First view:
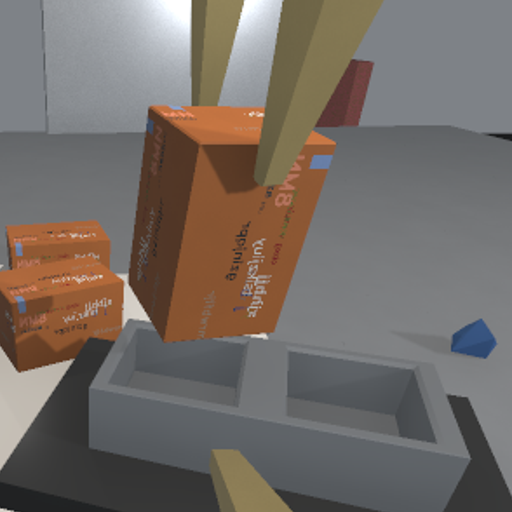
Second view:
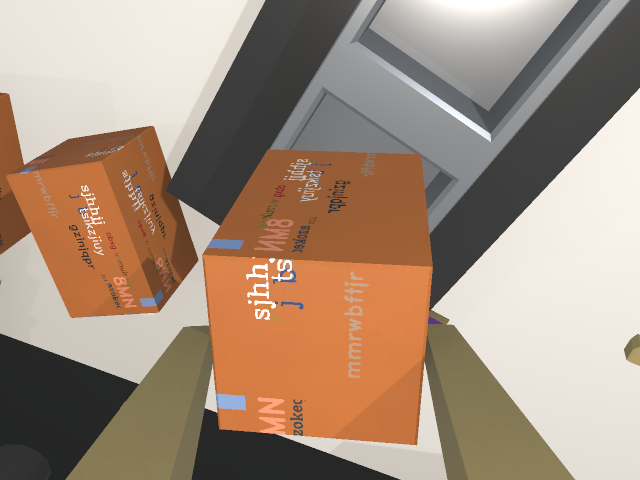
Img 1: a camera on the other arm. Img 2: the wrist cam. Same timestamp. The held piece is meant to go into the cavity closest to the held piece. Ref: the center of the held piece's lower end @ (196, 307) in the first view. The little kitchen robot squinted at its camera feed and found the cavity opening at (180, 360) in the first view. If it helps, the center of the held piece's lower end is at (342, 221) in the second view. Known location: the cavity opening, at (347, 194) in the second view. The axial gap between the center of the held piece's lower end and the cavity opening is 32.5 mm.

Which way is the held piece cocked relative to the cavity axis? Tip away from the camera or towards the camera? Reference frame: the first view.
Away

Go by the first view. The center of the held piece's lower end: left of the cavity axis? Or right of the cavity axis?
Right

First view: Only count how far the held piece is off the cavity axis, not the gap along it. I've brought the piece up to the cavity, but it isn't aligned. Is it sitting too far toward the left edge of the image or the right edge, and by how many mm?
The right edge, 5 mm

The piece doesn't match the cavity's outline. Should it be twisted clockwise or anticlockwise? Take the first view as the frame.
clockwise

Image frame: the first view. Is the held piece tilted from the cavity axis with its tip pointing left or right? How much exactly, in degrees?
Left, 5°

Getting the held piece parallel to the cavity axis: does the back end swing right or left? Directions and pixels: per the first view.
Left

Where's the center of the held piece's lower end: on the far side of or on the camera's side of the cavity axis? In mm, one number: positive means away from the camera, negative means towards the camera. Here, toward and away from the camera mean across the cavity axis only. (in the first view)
-2

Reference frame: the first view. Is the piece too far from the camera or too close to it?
Too close to the camera, by 2 mm.
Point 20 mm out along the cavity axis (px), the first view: (183, 327)
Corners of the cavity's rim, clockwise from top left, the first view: (137, 324), (245, 341), (234, 404), (107, 381)
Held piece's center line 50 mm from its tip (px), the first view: (217, 209)
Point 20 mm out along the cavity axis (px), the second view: (339, 215)
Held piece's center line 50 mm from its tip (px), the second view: (329, 287)
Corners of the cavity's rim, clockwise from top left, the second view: (324, 93), (452, 181), (367, 282), (252, 207)
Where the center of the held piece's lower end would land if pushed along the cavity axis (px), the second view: (356, 187)
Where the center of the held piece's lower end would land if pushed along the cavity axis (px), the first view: (189, 362)

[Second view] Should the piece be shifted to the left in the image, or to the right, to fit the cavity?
It should be shifted to the left.
